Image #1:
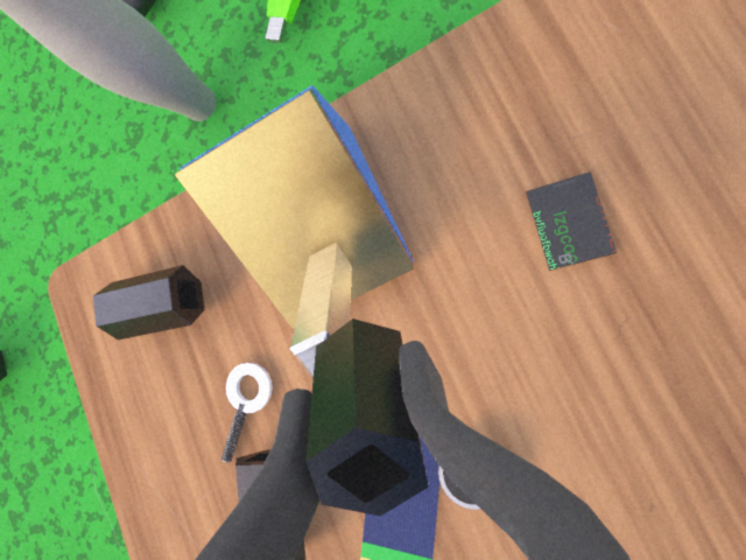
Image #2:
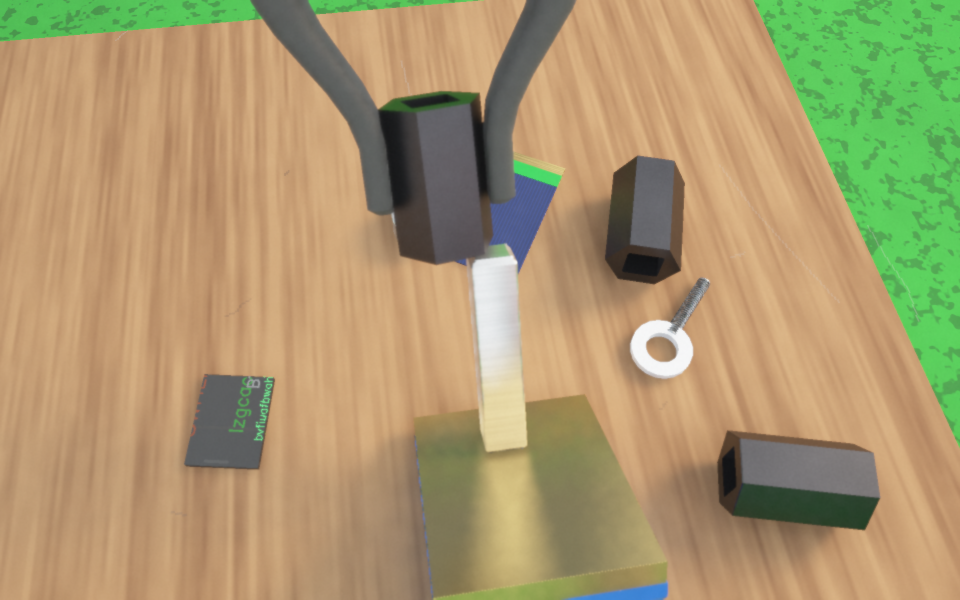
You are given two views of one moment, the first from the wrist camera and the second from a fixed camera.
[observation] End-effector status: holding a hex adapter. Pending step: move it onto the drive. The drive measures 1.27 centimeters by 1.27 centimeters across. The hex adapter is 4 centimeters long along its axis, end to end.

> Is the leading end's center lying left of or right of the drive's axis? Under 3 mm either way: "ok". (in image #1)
Right
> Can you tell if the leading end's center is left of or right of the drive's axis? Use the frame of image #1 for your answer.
Right
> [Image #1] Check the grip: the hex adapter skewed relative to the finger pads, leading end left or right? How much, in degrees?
Left, 1°
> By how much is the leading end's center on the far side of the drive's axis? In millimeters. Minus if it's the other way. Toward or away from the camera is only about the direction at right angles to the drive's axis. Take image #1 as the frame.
-2
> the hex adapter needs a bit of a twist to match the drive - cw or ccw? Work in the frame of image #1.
cw
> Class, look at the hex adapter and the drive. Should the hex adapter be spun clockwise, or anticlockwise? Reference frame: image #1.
clockwise
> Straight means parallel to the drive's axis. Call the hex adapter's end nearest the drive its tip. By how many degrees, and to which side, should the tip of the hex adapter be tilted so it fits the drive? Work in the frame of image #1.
2° to the right
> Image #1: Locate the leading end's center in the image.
(362, 357)
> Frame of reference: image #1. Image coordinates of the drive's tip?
(319, 358)
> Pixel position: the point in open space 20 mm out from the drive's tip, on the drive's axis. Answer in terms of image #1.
(313, 407)
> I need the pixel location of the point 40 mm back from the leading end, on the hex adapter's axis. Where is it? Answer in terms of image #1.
(368, 473)
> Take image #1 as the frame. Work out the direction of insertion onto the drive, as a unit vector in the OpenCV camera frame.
[0.00, -0.46, 0.89]
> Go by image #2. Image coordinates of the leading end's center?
(447, 246)
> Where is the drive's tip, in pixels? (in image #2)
(490, 252)
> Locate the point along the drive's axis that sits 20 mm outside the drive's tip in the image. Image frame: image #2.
(485, 181)
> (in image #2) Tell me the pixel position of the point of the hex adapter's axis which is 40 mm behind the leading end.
(429, 101)
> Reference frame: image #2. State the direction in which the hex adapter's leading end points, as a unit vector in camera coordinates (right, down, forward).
[0.10, 0.90, 0.42]
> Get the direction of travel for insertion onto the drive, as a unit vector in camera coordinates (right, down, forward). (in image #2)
[0.07, 0.90, 0.43]
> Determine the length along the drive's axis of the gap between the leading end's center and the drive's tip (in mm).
1 mm
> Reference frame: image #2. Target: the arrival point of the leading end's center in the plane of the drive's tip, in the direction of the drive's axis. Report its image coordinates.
(447, 249)
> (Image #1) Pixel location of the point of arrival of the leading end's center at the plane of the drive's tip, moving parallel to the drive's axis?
(362, 355)
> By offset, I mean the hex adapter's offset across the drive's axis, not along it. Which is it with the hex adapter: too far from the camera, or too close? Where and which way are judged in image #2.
Too far from the camera, 4 mm.
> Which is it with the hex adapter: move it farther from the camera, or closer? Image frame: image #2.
Move it closer to the camera, 4 mm.
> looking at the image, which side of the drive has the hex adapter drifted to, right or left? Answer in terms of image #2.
left
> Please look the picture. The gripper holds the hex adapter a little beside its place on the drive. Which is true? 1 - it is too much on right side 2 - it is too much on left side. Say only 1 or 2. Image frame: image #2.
2
